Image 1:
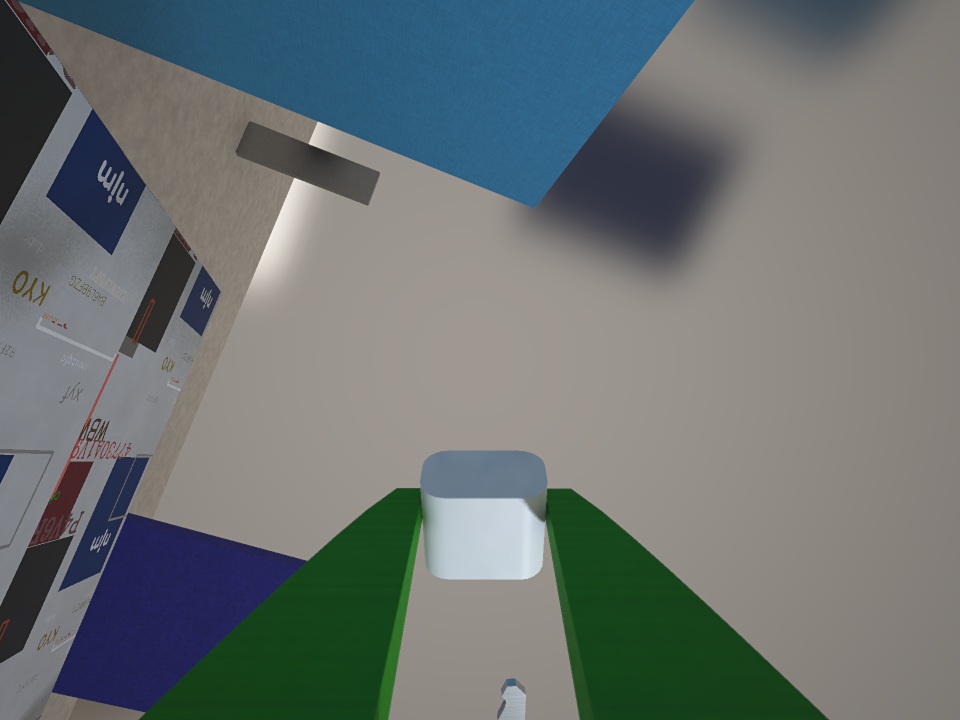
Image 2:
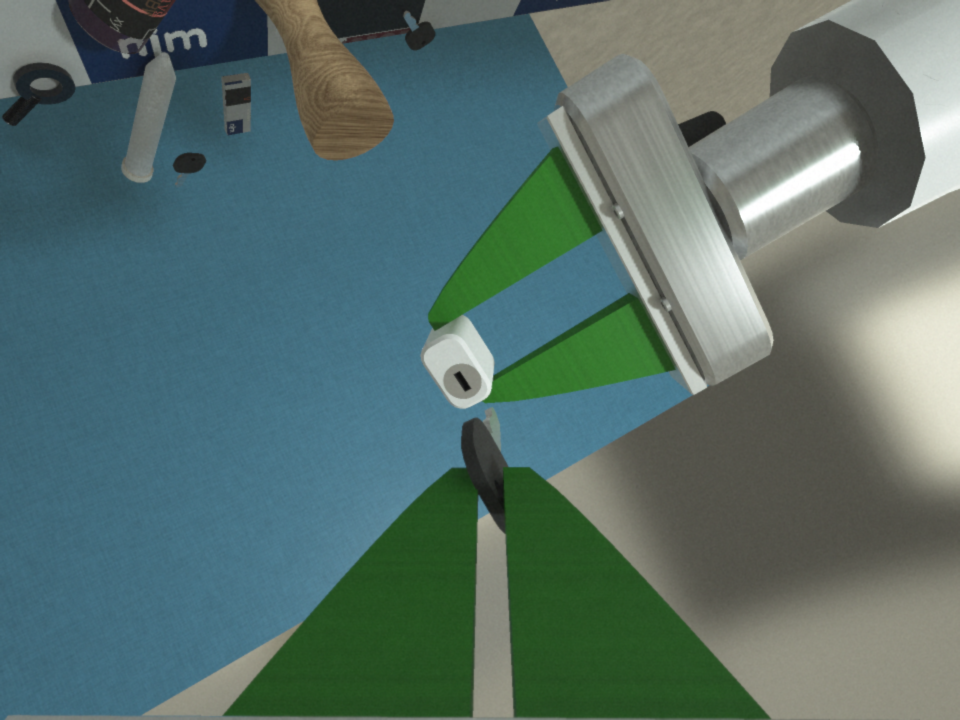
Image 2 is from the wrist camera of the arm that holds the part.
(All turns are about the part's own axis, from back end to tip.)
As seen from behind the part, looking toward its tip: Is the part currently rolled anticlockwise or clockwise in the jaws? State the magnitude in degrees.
anticlockwise, 26.2°
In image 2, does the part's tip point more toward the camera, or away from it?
away
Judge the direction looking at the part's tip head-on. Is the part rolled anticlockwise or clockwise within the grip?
clockwise
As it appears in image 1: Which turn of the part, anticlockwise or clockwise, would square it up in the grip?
anticlockwise
